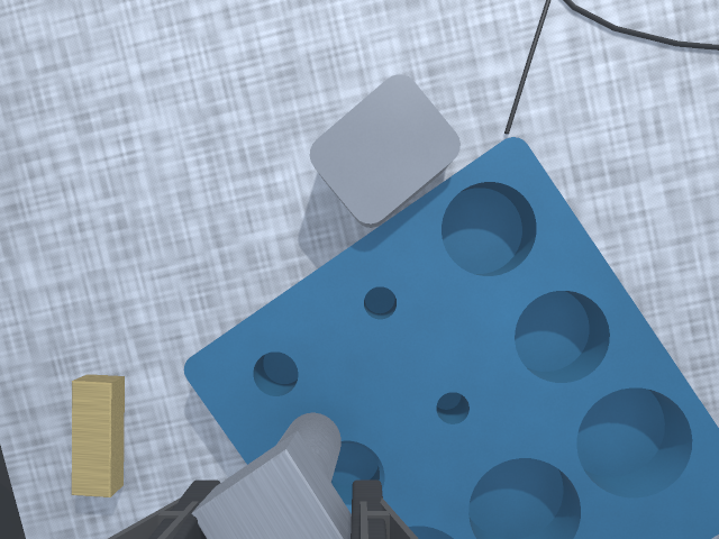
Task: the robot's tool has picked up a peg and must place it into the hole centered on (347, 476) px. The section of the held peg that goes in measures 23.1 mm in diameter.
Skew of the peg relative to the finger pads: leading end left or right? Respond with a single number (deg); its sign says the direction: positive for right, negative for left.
4
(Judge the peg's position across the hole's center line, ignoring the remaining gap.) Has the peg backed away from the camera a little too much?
No
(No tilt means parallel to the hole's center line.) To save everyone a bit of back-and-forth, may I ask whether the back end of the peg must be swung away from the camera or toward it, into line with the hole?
Away
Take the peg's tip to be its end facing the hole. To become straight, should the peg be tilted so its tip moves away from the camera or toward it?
It should be tilted so its tip moves toward the camera.
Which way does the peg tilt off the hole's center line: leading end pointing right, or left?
right
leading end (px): (313, 441)
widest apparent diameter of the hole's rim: 64 px
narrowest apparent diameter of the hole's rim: 62 px
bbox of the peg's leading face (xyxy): [285, 412, 341, 470]
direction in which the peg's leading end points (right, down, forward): [0.06, 0.06, 1.00]
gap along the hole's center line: 1.3 mm
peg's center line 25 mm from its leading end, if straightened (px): (302, 476)
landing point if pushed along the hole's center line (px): (313, 439)
